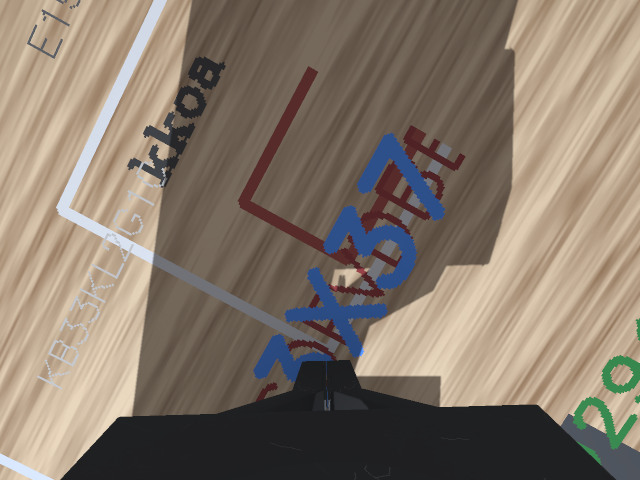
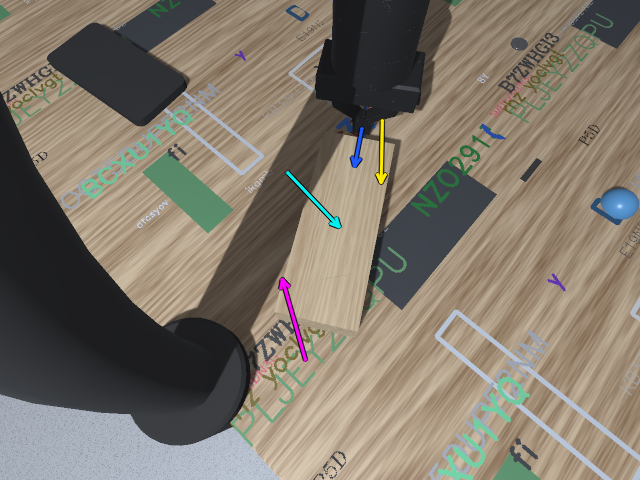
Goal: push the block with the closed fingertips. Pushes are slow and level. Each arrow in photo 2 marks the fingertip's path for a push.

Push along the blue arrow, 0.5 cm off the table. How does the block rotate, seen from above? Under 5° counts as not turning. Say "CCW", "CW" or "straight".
straight

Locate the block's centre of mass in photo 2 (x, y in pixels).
(338, 229)
